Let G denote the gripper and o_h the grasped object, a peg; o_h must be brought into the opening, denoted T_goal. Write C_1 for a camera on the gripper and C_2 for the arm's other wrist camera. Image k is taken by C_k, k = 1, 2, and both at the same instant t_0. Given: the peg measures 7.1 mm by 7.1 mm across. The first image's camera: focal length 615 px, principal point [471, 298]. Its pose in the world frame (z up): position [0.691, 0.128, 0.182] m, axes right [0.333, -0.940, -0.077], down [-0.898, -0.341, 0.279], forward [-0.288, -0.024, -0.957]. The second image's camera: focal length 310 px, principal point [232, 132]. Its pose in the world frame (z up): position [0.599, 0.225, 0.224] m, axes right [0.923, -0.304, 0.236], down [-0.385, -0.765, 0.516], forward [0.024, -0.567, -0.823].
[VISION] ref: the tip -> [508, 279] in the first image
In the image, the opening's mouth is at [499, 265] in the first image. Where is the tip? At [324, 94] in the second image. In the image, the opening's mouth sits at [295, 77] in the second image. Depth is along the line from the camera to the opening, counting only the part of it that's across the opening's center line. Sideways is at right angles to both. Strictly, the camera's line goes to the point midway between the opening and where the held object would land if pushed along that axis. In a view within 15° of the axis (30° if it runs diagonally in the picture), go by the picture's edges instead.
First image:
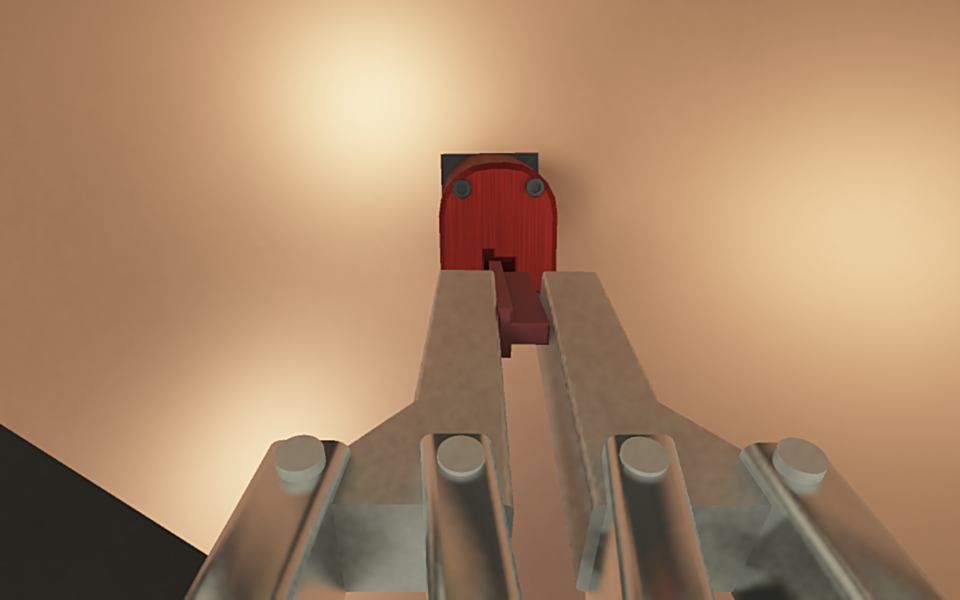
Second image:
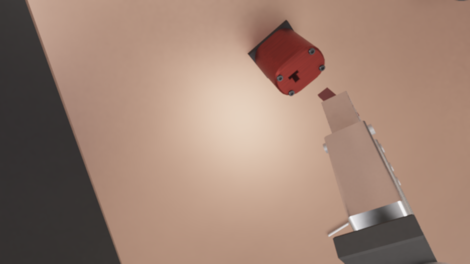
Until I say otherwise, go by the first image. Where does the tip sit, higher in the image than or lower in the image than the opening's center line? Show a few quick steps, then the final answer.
Tip at [508, 279], opening at [499, 265]
Gap along the axis ≈ 31.0 mm
Pushed straight in, it lands at [498, 246]
Its miss has a component of 18.9 px up in the image
Scale that way ≈ 4.19 px/mm
Offset = 18.9 / 4.19 = 4.5 mm
Final answer: Higher
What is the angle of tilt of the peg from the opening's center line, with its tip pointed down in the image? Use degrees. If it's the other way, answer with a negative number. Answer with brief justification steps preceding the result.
Tip at [508, 279]
30 mm back along its center line: [523, 332]
If it were straight, that would be at [524, 333]
The difference has a component of 1.5 px up in the image
At about 6.88 px/mm, that's 1.5 / 6.88 = 0.2 mm
Its back end leans asin(0.2 / 30) = 0° that way
Final answer: 0
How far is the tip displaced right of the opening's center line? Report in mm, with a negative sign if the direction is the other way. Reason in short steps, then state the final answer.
Tip at [508, 279], opening at [499, 265]
Gap along the axis ≈ 31.0 mm
Pushed straight in, it lands at [498, 246]
Its miss has a component of 1.3 px left
Scale that way ≈ 4.28 px/mm
Offset = 1.3 / 4.28 = 0.3 mm
Final answer: -0.3
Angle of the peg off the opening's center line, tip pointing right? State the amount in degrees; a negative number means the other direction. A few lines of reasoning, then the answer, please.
Tip at [508, 279]
30 mm back along its center line: [523, 332]
If it were straight, that would be at [524, 333]
The difference has a component of 1.2 px left
At about 7.27 px/mm, that's 1.2 / 7.27 = 0.2 mm
Its back end leans asin(0.2 / 30) = 0° that way
Final answer: 0
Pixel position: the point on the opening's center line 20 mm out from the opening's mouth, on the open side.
[505, 287]
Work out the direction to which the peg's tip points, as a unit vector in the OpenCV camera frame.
[-0.01, -0.27, 0.96]
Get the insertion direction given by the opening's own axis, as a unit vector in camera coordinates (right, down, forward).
[-0.01, -0.28, 0.96]
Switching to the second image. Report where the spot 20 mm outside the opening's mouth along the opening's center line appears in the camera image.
[309, 91]
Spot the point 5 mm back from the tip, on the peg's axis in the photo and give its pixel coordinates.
[328, 98]
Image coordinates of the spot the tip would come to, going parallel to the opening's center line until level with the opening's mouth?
[300, 72]
